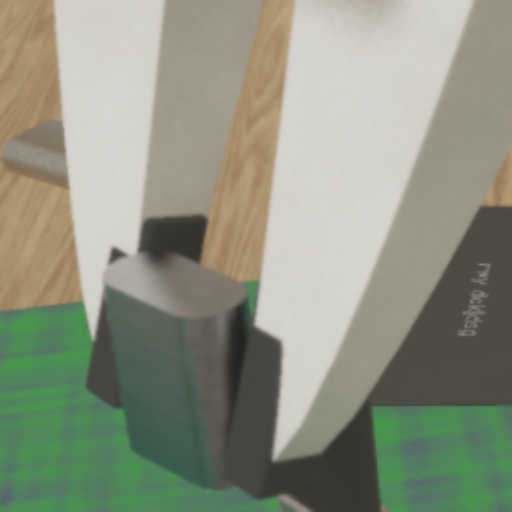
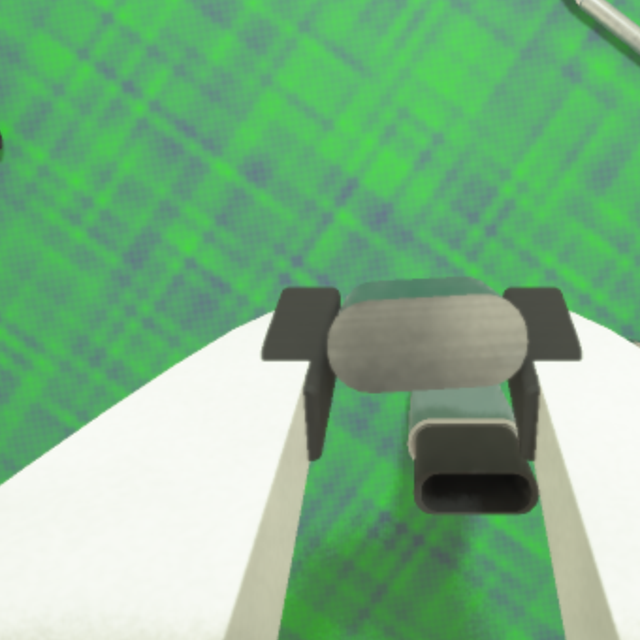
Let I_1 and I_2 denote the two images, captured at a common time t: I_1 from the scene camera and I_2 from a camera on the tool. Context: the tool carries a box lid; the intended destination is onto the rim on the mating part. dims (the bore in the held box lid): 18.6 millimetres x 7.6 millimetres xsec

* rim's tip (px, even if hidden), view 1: x=317, y=352
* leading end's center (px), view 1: x=198, y=453
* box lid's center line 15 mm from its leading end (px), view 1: x=183, y=348
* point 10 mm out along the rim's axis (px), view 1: x=310, y=287
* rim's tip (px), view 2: x=476, y=492
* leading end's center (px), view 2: x=419, y=314
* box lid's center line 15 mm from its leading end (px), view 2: x=424, y=331
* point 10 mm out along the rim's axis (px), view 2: x=481, y=519
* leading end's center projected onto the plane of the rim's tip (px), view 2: x=419, y=314
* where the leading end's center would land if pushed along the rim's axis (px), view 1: x=199, y=457
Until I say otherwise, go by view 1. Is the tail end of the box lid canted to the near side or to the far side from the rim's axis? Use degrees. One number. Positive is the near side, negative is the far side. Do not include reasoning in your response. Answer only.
-2
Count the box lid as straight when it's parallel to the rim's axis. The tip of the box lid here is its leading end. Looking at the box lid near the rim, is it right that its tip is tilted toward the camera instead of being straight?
Yes
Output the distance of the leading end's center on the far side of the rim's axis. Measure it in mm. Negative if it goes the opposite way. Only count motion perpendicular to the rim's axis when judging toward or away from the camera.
-19.8
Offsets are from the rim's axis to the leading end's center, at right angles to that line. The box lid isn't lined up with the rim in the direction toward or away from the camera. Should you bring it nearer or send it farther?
Farther
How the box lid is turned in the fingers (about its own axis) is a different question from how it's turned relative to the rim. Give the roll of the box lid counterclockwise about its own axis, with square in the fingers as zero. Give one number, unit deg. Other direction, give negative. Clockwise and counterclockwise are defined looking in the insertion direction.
3
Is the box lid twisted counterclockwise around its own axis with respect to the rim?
yes
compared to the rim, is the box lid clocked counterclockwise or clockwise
counterclockwise
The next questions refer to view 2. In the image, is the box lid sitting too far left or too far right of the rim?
Left
